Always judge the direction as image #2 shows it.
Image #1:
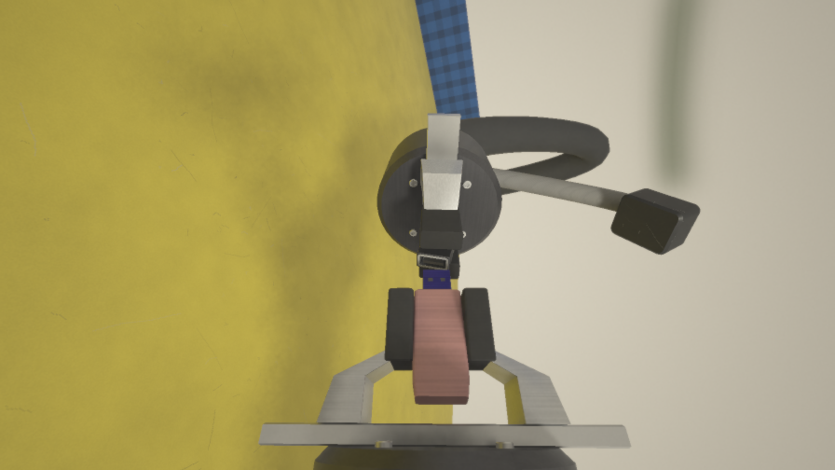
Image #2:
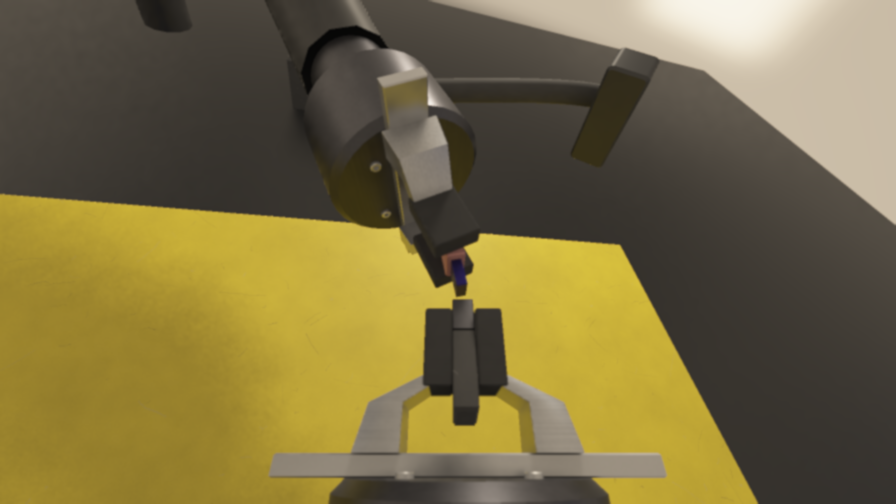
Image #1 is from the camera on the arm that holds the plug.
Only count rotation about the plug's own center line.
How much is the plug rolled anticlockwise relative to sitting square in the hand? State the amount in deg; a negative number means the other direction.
0
